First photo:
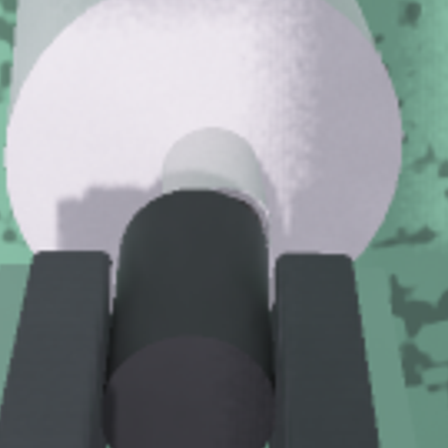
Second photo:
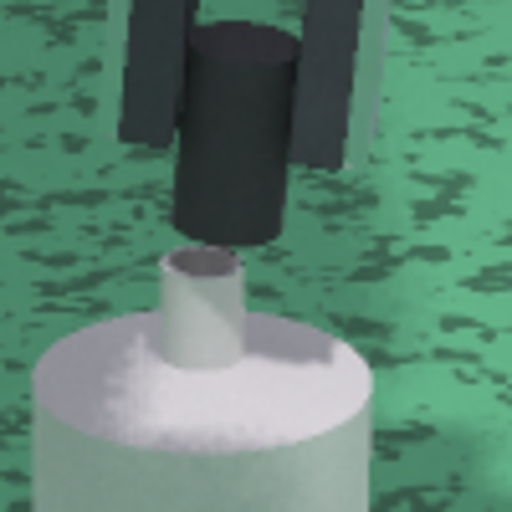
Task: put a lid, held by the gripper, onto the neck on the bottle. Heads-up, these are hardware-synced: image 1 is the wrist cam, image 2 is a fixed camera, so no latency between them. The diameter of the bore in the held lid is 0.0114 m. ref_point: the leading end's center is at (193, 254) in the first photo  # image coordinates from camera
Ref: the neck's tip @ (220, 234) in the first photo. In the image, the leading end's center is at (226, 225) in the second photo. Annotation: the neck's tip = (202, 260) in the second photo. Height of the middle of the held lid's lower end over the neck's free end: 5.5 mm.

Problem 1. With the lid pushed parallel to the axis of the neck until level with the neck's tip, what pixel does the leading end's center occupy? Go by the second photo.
(225, 265)

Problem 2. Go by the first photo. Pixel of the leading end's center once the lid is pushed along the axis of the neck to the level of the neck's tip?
(190, 225)

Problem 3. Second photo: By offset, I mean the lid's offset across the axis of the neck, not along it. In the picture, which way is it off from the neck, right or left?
right

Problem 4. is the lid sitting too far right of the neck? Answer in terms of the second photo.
yes

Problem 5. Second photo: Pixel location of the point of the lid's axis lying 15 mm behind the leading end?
(237, 117)

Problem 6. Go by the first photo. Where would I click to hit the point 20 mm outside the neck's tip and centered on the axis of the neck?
(239, 350)

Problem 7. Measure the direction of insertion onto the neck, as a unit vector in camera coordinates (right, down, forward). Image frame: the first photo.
[-0.16, -0.28, 0.95]

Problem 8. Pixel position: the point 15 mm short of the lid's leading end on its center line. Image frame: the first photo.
(191, 343)

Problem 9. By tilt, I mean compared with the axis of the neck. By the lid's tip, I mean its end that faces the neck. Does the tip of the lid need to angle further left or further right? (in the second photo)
Further right

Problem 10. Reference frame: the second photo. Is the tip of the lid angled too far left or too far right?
Too far left

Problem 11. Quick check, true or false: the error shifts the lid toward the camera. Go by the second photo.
True

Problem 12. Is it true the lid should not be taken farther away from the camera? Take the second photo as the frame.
No

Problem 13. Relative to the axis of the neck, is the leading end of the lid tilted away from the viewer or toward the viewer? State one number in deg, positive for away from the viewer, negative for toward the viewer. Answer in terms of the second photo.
0.9

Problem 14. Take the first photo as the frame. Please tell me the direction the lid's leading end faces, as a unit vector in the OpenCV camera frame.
[-0.07, -0.27, 0.96]

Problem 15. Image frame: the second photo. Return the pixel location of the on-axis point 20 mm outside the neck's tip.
(203, 115)

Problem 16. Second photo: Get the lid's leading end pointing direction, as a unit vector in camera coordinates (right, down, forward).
[-0.04, 0.89, 0.46]
